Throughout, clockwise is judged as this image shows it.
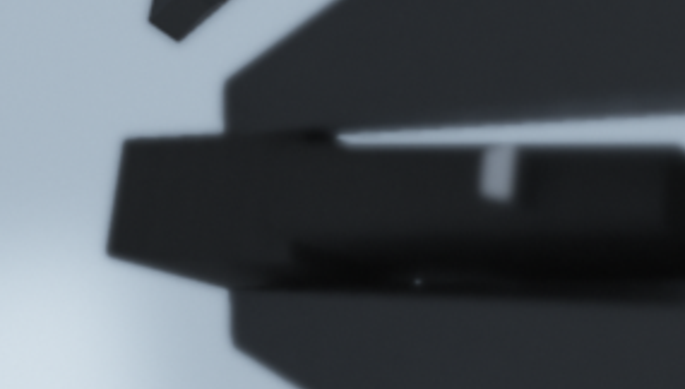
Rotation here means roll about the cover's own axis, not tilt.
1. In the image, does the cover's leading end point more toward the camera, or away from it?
away
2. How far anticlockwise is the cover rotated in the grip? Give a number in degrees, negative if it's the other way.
-14
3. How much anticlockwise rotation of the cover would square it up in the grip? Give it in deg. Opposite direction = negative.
+14
